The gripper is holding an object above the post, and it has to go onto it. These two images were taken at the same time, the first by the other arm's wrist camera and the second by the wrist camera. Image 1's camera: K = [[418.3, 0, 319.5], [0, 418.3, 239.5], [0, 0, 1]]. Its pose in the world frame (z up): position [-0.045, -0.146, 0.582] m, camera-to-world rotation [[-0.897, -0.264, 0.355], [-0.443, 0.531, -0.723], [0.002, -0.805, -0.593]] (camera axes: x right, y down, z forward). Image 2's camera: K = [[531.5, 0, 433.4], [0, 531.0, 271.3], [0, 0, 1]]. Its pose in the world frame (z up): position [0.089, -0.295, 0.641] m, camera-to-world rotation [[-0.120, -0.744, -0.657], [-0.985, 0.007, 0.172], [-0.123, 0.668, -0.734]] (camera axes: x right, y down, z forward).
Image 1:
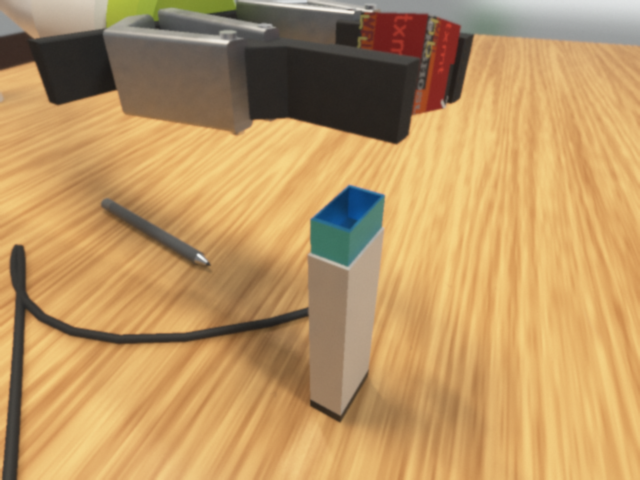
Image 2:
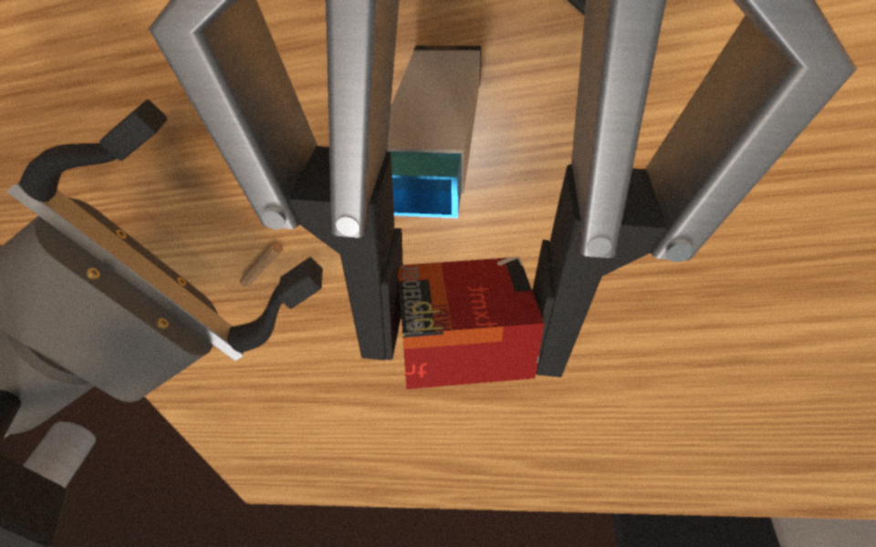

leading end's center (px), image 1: (401, 107)
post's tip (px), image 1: (349, 206)
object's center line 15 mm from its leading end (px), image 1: (408, 57)
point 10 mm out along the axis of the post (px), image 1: (350, 180)
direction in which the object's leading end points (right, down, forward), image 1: [-0.07, 0.91, 0.41]
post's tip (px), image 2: (412, 196)
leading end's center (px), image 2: (458, 287)
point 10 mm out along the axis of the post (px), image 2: (407, 215)
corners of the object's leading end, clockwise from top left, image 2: (397, 264), (519, 255), (513, 309), (401, 317)
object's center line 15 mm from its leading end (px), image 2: (466, 326)
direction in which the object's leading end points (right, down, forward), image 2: [-0.09, -0.63, 0.77]
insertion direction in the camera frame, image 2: [0.12, -0.67, 0.73]
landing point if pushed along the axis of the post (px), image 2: (467, 220)
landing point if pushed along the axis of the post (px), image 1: (391, 191)

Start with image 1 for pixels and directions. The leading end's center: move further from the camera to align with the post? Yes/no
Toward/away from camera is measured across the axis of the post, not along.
no

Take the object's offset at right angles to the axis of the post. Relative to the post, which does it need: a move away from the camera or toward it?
toward

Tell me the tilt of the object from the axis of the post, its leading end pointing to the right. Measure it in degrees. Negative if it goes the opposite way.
-2

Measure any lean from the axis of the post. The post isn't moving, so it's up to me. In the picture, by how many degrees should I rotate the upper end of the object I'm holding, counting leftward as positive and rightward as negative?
2°

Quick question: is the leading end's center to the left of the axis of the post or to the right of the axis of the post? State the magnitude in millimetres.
14.3 mm right

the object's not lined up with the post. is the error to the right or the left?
to the right

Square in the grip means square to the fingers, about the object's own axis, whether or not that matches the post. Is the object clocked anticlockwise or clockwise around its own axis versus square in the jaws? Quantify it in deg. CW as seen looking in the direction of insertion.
2 deg anticlockwise

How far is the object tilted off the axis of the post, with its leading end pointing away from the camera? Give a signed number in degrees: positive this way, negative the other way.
-13

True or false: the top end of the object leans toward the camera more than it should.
False

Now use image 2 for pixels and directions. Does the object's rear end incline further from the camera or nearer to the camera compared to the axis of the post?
nearer

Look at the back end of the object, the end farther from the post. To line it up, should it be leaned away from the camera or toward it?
Away

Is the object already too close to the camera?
No

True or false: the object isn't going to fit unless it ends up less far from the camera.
True
